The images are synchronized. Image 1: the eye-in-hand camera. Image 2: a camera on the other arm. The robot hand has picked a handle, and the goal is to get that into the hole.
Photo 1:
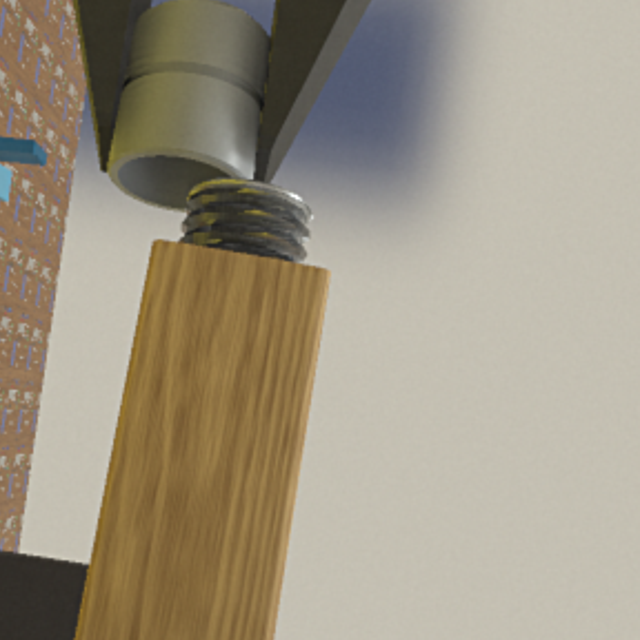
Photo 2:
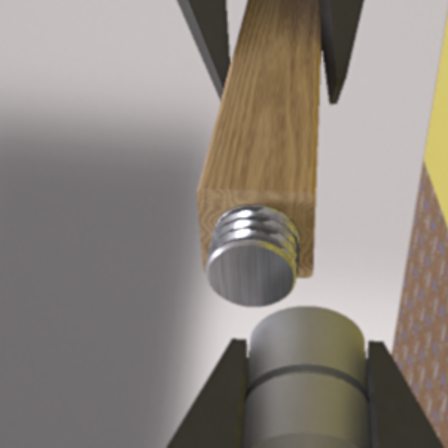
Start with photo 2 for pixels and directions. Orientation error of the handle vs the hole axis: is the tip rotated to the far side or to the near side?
near side

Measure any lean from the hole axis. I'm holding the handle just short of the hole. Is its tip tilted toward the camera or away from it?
Toward the camera.

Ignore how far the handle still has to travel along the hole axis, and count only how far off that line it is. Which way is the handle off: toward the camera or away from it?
Toward the camera, 9 mm.

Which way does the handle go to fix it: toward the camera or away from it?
Away from the camera, 9 mm.

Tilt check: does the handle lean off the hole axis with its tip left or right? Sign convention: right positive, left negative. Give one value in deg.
-1.8

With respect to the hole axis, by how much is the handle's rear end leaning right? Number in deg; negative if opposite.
1.8

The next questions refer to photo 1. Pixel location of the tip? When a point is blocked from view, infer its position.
(250, 202)

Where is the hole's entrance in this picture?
(178, 184)

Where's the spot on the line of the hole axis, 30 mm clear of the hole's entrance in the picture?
(142, 398)

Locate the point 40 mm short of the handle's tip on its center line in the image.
(193, 523)

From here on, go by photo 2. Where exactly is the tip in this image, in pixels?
(251, 277)

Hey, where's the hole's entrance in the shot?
(307, 342)

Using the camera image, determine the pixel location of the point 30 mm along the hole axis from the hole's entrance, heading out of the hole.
(308, 219)

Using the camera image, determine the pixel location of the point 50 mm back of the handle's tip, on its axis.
(273, 114)

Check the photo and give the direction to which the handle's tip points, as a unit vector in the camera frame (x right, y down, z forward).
[-0.05, 0.52, -0.85]

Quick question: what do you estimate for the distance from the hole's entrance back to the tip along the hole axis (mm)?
6 mm

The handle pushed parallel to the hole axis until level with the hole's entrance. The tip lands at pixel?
(248, 303)

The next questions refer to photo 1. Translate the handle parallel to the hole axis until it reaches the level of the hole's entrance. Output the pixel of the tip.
(255, 162)

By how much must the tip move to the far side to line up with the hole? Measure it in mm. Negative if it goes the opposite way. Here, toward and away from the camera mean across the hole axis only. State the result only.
10

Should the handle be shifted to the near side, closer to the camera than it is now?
No
